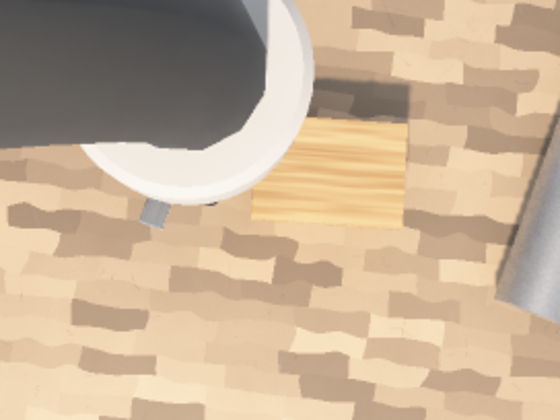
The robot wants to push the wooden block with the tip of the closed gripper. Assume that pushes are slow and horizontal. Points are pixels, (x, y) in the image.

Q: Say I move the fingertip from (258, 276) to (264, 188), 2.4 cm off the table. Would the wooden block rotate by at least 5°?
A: Yes.
